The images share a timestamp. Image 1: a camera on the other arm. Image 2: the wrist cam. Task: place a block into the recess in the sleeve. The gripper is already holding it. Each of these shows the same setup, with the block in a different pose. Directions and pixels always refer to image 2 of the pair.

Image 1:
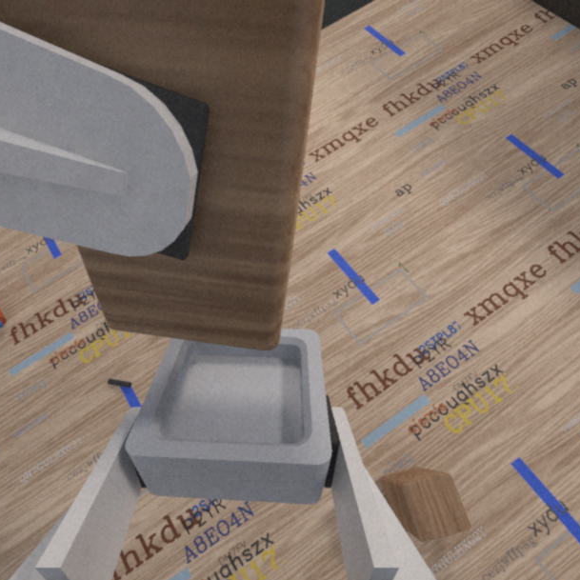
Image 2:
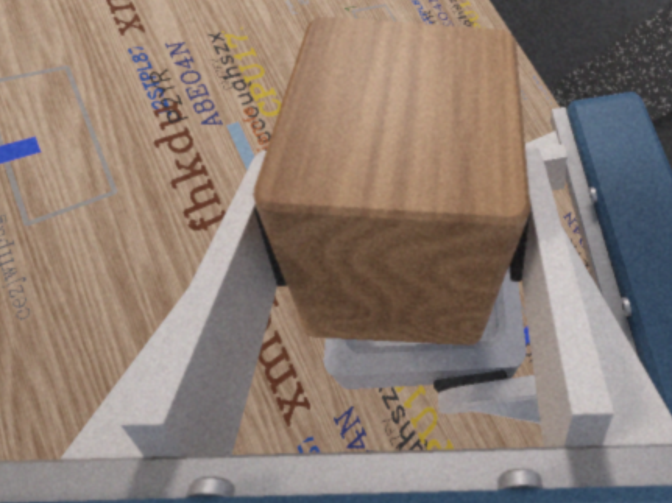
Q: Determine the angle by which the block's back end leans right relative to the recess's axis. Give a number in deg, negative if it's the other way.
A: 4
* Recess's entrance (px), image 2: (425, 263)

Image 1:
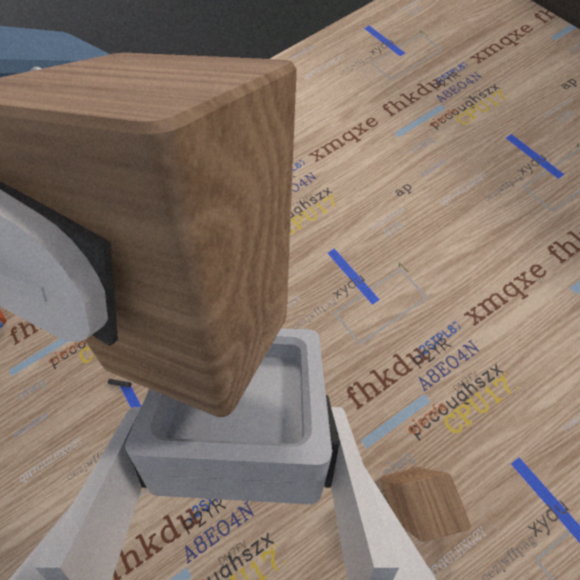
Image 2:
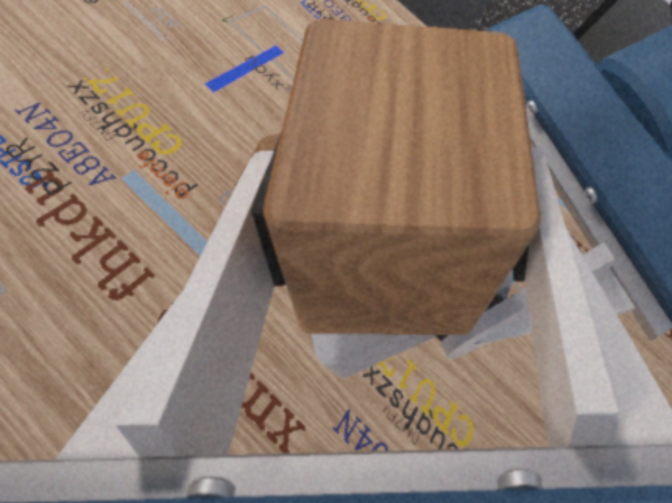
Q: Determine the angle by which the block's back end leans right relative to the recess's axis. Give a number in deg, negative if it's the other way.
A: 8
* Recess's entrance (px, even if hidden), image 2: (392, 223)
